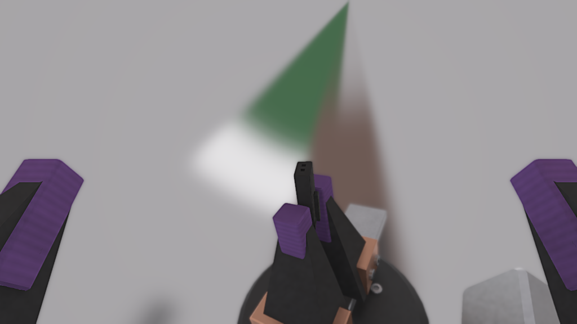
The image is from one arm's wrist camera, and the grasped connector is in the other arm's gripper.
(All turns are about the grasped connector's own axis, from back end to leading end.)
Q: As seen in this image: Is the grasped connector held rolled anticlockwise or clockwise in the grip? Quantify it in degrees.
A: anticlockwise, 19°
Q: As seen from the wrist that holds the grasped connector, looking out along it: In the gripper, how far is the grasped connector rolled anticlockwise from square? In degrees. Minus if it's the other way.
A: -19
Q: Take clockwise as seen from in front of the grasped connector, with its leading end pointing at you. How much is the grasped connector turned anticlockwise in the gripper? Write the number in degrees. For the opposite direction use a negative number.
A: 19
